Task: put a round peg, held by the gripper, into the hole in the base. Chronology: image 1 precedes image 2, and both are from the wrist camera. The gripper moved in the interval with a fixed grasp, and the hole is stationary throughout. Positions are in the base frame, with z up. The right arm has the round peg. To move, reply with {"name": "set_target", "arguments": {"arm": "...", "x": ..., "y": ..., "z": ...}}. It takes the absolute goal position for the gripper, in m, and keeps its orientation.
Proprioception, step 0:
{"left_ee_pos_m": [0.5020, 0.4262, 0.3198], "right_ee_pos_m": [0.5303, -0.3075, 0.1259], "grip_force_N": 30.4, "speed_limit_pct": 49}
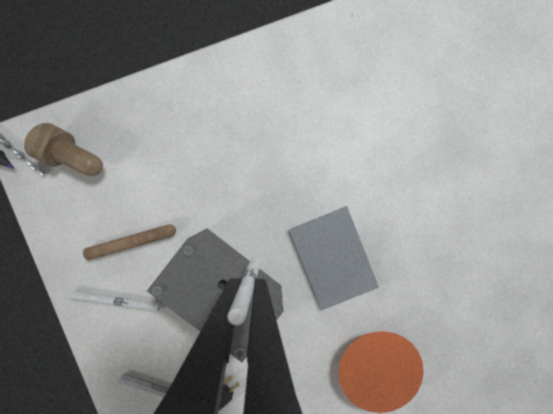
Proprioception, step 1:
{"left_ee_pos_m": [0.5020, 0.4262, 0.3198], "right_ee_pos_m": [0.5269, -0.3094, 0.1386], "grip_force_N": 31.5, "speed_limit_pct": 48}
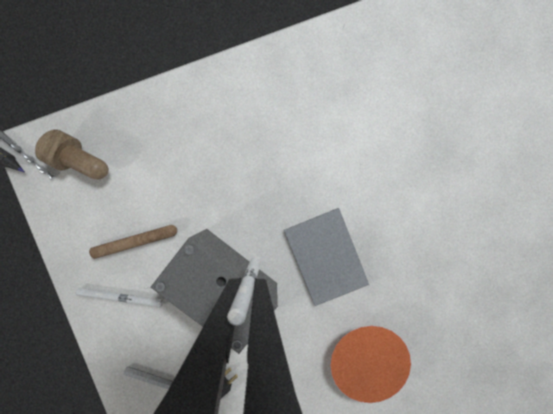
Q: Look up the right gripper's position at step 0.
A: [0.5303, -0.3075, 0.1259]

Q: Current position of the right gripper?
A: [0.5269, -0.3094, 0.1386]
